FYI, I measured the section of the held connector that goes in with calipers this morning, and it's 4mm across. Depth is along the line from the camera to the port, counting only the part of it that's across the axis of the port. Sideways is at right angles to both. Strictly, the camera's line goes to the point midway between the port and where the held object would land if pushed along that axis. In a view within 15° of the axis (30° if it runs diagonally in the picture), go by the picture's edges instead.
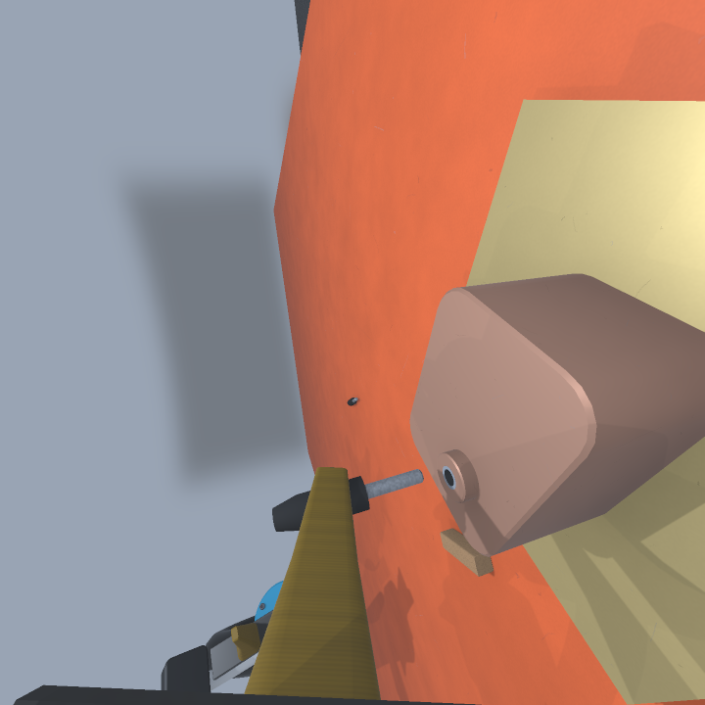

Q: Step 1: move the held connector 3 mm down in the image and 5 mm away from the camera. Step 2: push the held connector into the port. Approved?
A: No. That move goes the wrong way. Swing the held connector's tail end 5° towards the camera, pivoting on its tip. Move the held connector 3 mm down in the image and 5 mm towards the camera. Then push it straight in.
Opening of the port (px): (449, 477)
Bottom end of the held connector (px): (421, 475)
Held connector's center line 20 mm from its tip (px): (358, 494)
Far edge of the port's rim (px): (445, 478)
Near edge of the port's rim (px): (452, 476)
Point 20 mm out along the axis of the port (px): (384, 496)
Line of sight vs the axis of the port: 64°
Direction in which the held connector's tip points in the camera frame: [0.96, -0.21, 0.17]
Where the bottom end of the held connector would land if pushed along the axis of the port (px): (439, 470)
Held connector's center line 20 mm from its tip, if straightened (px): (358, 492)
